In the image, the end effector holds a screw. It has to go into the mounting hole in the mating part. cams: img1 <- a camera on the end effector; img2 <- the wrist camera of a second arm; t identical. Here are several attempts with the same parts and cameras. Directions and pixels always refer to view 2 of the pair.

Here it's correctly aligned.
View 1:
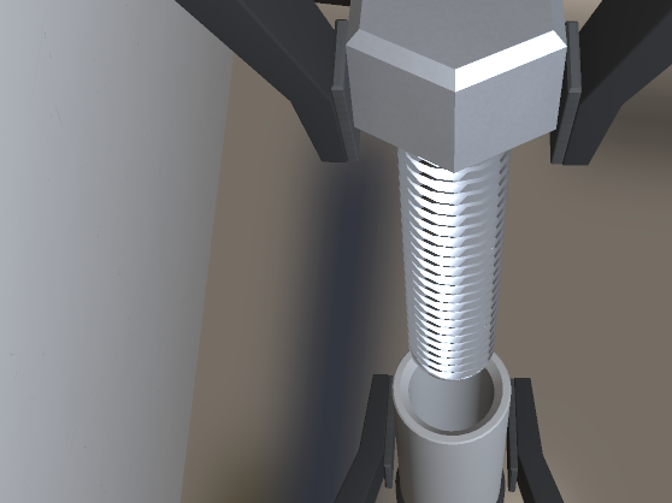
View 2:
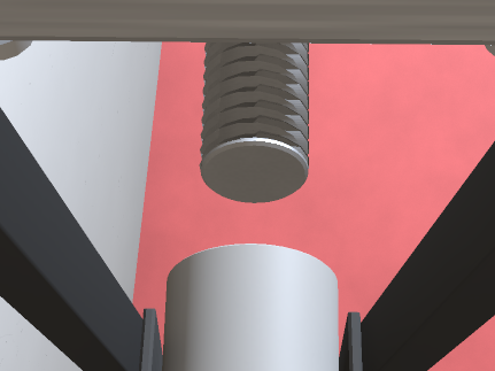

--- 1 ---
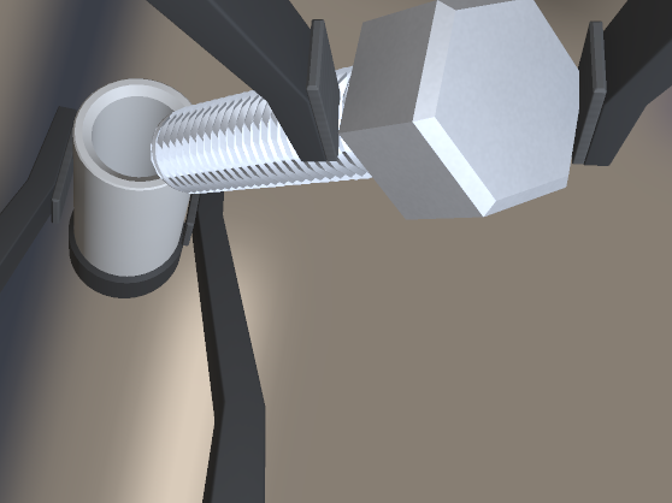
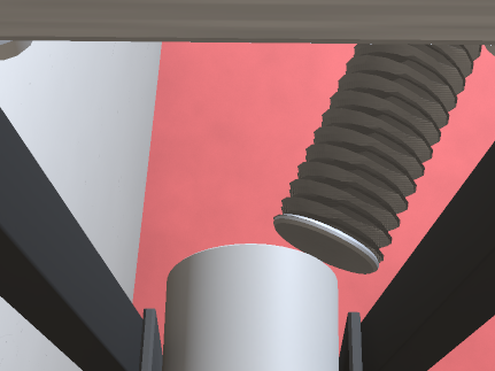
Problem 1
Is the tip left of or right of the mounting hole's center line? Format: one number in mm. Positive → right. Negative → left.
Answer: 12
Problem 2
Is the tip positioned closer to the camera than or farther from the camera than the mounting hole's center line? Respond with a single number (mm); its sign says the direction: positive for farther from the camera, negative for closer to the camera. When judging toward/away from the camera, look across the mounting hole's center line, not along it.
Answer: -4
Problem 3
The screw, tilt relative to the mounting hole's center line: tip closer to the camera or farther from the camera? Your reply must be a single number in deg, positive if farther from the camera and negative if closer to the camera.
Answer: 15
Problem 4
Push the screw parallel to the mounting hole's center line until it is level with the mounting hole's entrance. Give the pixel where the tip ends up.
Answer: (323, 273)

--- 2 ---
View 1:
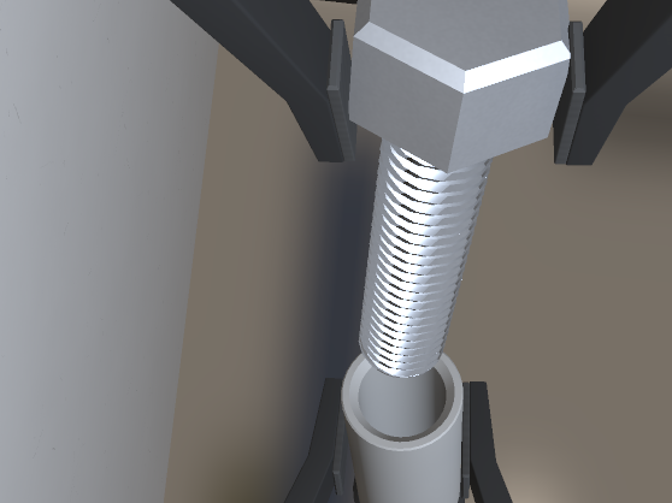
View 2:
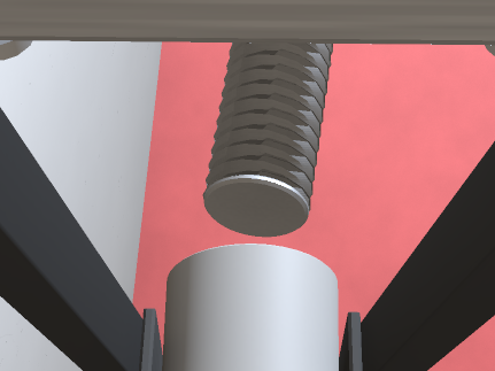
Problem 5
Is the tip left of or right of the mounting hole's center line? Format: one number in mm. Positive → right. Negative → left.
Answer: 0
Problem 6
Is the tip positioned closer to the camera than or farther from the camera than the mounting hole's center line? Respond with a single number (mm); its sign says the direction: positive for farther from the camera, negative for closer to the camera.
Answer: 4
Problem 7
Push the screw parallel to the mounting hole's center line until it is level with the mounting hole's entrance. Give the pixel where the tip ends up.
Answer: (253, 295)

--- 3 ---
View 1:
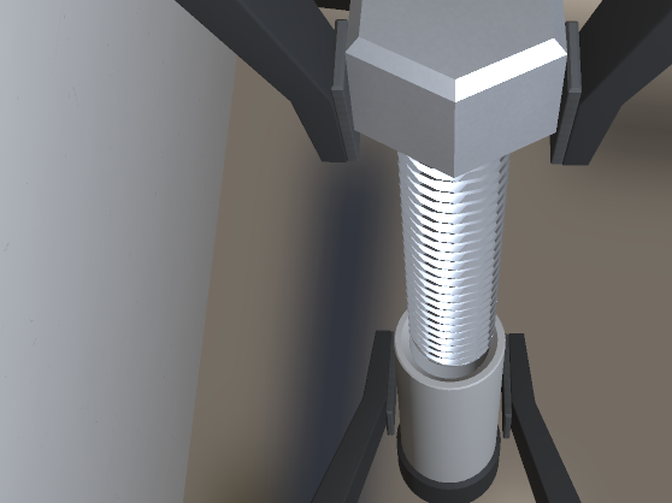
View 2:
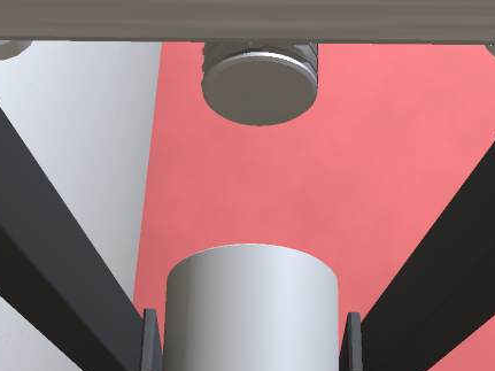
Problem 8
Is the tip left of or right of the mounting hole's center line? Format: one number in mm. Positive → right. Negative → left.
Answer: 1
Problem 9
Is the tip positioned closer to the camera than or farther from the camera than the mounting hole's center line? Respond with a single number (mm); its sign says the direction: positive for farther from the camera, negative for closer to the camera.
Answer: -14
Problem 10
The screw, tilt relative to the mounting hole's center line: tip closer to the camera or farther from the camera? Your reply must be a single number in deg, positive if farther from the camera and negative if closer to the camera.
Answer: 3
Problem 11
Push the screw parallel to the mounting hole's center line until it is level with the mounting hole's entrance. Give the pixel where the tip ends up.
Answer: (256, 245)

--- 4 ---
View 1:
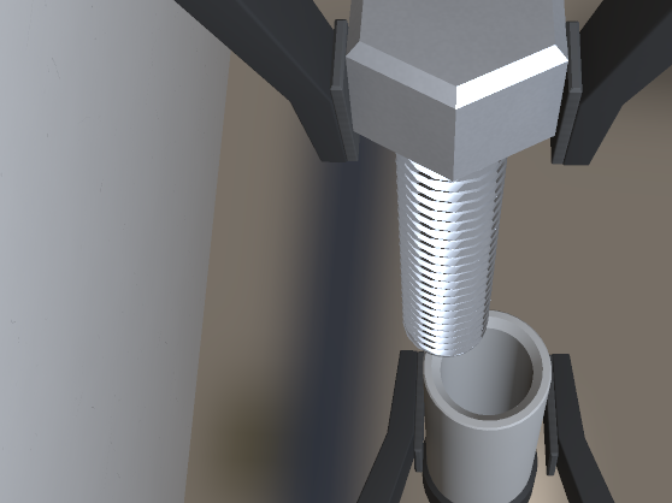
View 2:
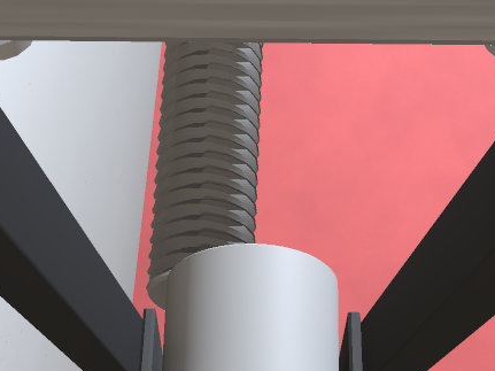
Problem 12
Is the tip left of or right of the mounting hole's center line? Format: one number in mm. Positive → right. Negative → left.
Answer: -9
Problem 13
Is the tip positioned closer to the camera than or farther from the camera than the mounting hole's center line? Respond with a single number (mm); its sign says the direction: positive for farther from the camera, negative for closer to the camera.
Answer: 11
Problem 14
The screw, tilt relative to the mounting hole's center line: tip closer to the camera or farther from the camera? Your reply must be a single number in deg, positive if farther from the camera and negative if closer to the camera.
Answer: 1
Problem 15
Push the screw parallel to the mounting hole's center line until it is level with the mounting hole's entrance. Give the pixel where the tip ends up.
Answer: (199, 309)

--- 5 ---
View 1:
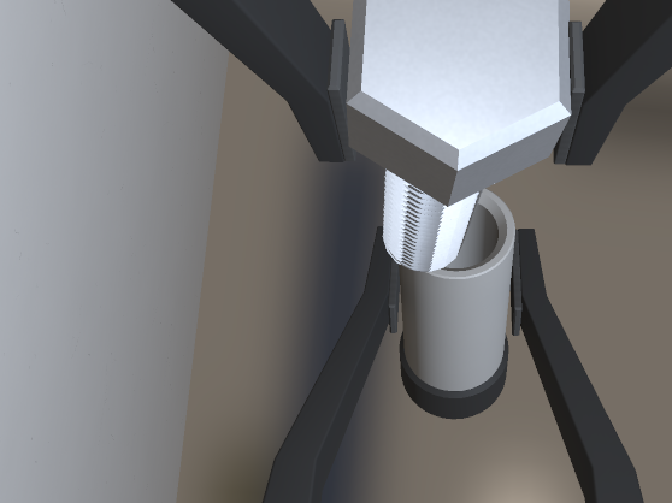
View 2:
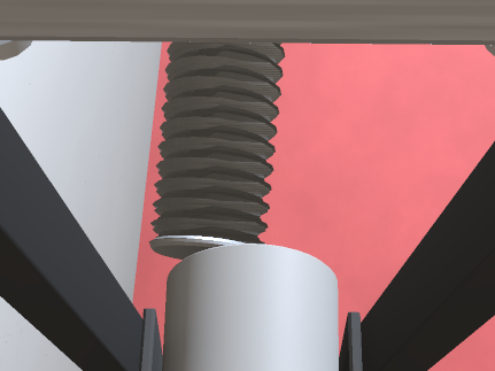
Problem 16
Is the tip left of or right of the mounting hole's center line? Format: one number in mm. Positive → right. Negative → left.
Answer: -8
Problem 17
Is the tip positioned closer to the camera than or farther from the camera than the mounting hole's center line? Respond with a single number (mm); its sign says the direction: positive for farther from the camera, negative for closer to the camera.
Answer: -4
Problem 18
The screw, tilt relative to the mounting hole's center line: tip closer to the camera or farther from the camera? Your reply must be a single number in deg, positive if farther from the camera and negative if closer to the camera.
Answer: 20
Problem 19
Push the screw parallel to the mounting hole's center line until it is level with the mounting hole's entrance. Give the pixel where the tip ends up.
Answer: (206, 273)
